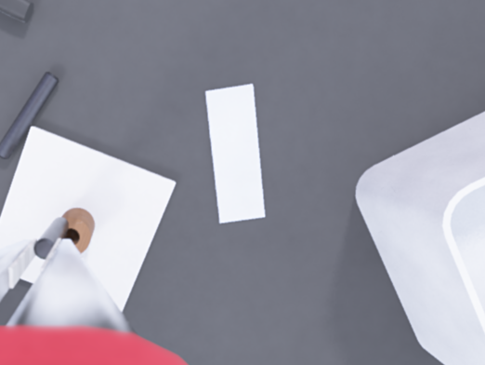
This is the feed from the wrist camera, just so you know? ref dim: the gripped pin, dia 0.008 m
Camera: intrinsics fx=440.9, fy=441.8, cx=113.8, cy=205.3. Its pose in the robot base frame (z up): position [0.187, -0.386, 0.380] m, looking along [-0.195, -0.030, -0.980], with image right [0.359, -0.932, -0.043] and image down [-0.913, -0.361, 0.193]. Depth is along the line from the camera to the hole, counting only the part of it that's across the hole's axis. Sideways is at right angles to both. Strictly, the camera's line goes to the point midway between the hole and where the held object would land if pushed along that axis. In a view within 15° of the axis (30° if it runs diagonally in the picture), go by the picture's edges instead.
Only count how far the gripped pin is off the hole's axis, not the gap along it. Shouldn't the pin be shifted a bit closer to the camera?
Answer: No
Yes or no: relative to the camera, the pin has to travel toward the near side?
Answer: No
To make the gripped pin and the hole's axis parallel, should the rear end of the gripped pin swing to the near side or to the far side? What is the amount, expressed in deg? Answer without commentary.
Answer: 4° to the far side
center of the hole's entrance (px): (70, 237)
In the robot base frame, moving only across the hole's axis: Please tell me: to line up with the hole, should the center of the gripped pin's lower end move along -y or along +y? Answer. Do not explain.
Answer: -y
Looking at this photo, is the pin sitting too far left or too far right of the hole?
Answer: It's sitting too far left.
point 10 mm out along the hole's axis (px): (67, 242)
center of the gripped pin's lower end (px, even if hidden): (60, 224)
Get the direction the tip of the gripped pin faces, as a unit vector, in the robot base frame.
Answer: [-0.07, 0.02, -1.00]
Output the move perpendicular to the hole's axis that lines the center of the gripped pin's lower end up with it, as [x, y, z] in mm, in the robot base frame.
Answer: [-3.8, -6.5, 0.0]
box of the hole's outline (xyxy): [62, 228, 79, 245]
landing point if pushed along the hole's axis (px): (60, 224)
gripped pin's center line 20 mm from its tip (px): (55, 233)
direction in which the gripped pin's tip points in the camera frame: [0.00, -0.14, 0.99]
